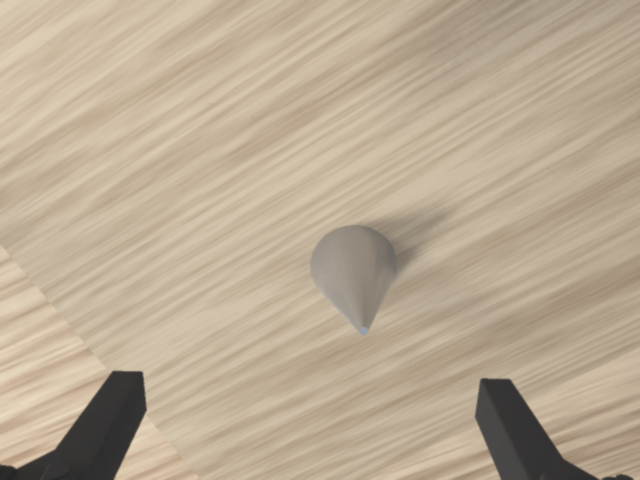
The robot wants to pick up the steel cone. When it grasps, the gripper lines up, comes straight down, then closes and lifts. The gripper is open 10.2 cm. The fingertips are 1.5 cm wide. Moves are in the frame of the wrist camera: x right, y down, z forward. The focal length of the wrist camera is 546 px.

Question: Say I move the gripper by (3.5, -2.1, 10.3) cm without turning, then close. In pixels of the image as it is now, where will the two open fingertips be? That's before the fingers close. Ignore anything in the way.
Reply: (282, 290) and (487, 295)

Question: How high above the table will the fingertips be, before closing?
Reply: 4.6 cm

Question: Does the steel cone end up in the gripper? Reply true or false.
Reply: true

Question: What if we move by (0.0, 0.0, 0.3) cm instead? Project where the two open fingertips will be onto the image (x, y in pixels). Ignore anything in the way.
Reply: (148, 388) and (474, 395)

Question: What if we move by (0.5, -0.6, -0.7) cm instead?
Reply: (153, 376) and (499, 383)

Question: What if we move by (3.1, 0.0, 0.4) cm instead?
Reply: (247, 387) and (570, 394)

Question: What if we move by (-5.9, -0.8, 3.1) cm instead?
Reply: (10, 346) and (292, 351)

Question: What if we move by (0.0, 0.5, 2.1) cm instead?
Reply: (164, 388) and (459, 394)
